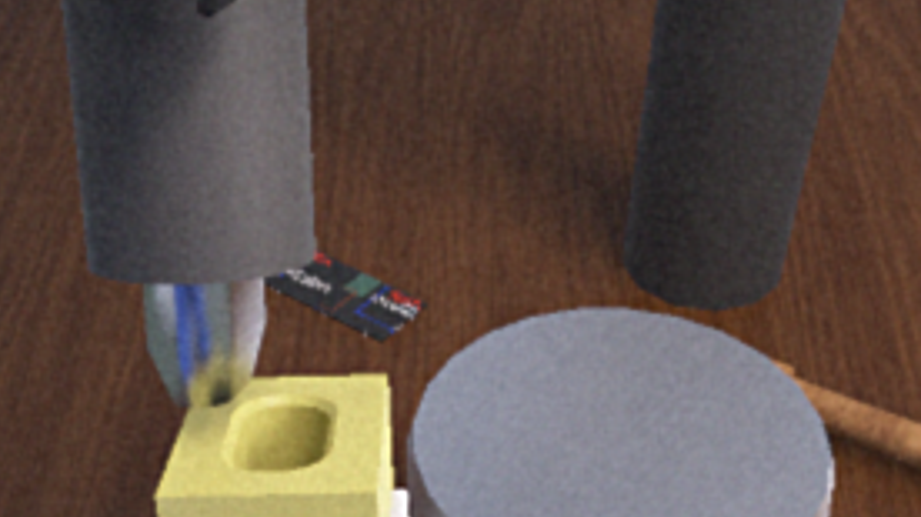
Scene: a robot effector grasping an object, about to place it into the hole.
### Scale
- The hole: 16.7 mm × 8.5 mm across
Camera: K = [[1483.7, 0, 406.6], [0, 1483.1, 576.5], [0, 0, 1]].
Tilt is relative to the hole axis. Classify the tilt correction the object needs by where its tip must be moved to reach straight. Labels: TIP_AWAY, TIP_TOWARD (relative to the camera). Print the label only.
TIP_AWAY

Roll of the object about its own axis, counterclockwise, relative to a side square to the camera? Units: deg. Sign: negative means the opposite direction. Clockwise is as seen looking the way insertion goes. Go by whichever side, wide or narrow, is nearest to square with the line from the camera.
-19

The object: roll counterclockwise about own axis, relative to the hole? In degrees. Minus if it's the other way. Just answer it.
-10

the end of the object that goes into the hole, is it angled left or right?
left

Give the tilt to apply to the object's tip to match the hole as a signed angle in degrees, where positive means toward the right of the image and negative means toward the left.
+2°

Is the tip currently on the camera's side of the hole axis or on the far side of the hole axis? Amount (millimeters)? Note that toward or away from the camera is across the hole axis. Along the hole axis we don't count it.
far side, 1.9 mm

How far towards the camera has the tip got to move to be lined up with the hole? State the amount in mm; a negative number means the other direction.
1.9
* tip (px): [212, 391]
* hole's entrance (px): [281, 430]
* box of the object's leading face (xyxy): [172, 375, 250, 408]
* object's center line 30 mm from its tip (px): [188, 48]
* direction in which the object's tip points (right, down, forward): [0.02, 0.92, 0.39]
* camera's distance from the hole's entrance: 13.9 cm
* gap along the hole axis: 3.7 mm
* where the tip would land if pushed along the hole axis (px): [215, 428]
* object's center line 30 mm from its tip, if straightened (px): [177, 52]
